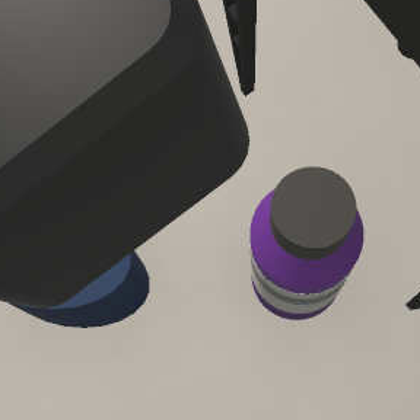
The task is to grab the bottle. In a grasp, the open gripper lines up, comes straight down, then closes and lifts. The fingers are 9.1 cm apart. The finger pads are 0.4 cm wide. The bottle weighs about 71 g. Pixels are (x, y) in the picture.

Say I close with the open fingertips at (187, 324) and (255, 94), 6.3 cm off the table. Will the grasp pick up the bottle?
No
